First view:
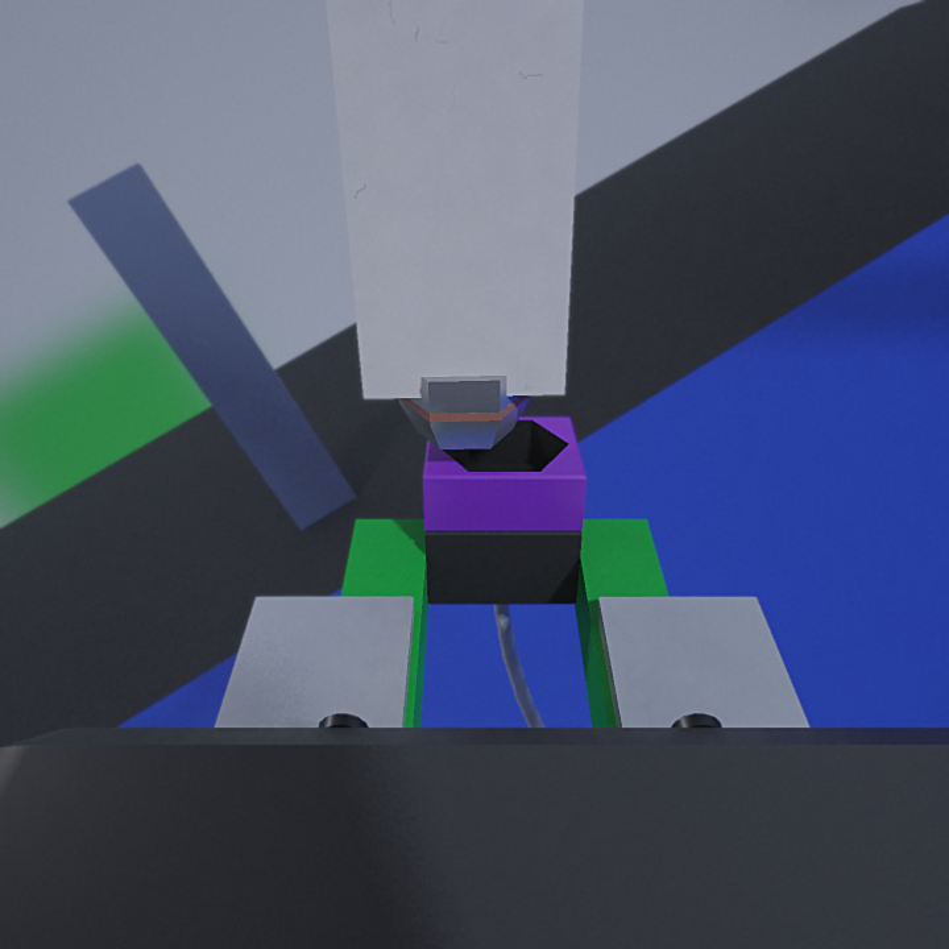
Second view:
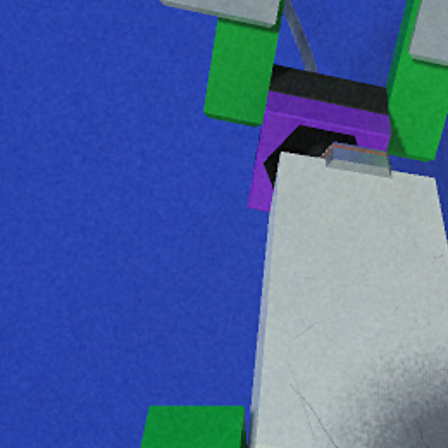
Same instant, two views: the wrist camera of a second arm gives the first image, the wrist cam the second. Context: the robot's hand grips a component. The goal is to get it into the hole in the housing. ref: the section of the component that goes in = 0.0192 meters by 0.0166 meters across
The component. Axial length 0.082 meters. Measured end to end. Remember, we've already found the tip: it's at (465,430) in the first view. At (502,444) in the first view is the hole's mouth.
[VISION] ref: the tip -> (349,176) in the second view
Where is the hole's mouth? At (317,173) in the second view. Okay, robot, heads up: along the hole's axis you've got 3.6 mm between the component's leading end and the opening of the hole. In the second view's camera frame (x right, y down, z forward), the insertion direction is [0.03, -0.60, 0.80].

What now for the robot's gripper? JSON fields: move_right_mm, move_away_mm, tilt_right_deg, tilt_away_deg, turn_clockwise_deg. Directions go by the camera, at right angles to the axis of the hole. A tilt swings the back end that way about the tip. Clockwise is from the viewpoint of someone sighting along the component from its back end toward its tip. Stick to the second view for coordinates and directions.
{"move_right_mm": -6.2, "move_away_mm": 1.4, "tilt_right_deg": -1, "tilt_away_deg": 0, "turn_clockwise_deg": 1}
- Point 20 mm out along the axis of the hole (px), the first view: (505,318)
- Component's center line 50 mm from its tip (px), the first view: (456,46)
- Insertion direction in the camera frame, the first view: [0.00, 0.87, 0.49]
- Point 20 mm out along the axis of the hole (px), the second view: (314,226)
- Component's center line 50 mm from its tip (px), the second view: (356,336)
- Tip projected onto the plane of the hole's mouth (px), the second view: (349,167)
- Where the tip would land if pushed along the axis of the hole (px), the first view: (465,451)

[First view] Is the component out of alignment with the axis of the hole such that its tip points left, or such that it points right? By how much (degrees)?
Right, 1°

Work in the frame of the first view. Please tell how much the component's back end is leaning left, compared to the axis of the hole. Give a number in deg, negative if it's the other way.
1
